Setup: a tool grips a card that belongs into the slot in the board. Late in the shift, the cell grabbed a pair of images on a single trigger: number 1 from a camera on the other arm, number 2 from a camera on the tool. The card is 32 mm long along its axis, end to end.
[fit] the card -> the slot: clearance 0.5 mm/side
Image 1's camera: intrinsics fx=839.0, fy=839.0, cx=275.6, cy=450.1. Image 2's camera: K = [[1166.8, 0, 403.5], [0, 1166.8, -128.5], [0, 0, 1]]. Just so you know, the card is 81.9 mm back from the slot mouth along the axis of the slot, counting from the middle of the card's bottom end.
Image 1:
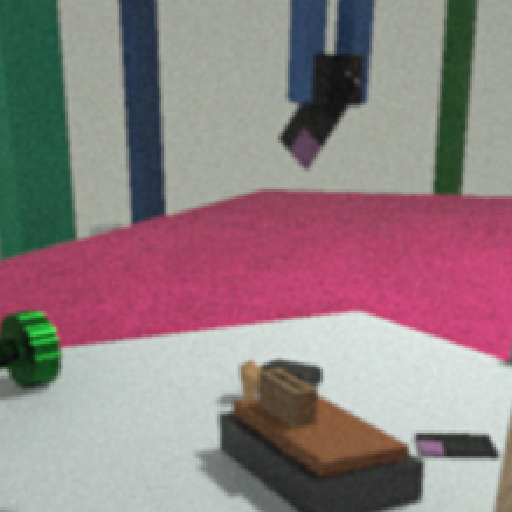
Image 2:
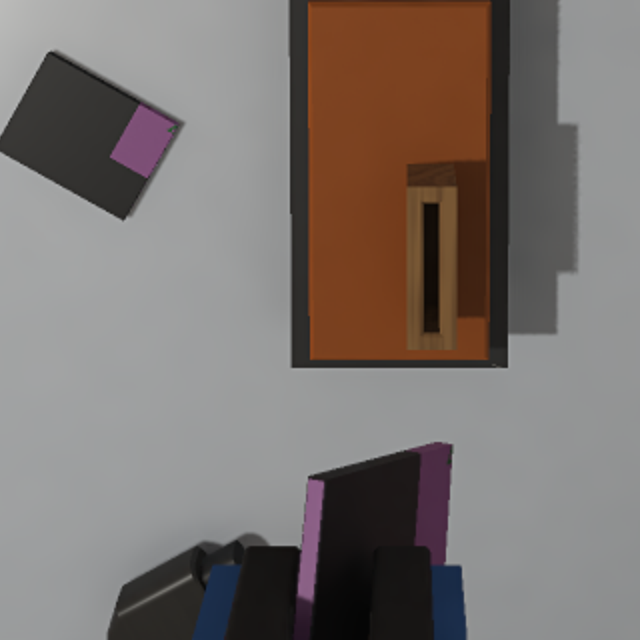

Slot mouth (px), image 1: (286, 380)
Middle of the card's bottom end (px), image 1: (292, 154)
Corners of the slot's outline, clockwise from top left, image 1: (268, 372), (275, 371), (306, 388), (299, 389)
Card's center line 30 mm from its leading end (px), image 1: (341, 76)
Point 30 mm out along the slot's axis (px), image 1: (287, 302)
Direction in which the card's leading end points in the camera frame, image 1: [-0.55, 0.72, 0.43]
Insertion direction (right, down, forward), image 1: [-0.01, 0.93, 0.37]
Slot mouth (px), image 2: (431, 269)
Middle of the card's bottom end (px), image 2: (438, 555)
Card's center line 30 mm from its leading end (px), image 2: (313, 615)
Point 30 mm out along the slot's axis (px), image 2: (436, 344)
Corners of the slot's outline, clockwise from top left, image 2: (424, 203), (440, 203), (439, 334), (423, 334)
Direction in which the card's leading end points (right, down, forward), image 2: [0.42, 0.31, 0.85]
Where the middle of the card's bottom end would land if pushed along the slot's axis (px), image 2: (425, 271)
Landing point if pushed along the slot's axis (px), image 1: (289, 379)
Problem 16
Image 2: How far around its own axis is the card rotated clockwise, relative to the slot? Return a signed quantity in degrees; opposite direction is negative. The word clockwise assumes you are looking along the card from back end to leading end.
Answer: 0
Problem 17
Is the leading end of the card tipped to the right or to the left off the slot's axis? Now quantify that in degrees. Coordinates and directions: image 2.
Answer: Right, 24°
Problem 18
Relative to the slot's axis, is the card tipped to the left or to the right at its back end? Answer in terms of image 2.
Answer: Left
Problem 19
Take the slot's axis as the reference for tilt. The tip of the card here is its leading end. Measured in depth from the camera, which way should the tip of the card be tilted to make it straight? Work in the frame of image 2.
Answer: Toward the camera
